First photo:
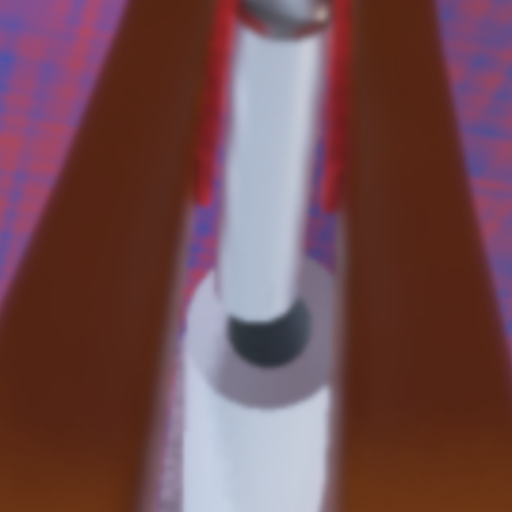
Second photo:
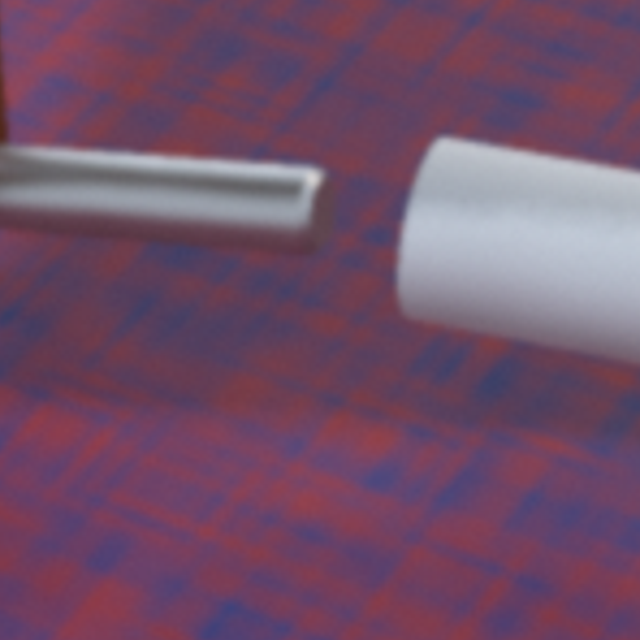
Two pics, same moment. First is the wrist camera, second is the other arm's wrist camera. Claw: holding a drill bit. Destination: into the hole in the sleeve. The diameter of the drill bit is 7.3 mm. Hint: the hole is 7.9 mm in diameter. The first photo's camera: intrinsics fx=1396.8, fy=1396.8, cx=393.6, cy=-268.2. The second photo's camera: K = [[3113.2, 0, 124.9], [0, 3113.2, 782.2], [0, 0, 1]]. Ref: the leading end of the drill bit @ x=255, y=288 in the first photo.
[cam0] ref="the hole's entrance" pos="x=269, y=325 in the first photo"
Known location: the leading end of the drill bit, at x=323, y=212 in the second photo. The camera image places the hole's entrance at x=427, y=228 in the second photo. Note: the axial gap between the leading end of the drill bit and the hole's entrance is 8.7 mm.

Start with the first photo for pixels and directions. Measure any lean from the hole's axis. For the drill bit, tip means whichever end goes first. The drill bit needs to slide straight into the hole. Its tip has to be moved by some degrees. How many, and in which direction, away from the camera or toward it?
8 degrees, away from the camera.

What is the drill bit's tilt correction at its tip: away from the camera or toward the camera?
The tip needs 8° away from the camera.

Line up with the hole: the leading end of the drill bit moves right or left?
right

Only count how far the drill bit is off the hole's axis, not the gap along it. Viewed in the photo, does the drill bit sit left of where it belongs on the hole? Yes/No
Yes

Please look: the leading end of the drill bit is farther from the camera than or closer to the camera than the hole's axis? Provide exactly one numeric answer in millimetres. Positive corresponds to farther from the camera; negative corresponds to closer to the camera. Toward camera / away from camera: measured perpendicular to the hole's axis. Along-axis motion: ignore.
-0.9

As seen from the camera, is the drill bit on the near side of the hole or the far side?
near

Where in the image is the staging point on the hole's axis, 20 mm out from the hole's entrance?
x=281, y=213

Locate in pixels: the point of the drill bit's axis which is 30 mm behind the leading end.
x=280, y=46

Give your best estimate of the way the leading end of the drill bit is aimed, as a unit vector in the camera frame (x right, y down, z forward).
[-0.12, 0.83, 0.55]

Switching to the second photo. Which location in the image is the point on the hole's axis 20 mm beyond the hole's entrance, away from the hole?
x=205, y=186

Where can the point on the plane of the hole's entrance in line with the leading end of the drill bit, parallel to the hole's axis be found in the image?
x=421, y=231

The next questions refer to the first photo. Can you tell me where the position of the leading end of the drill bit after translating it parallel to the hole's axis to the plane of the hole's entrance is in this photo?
x=251, y=334

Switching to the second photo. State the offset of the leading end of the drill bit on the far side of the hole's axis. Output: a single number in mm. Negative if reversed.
-1.7
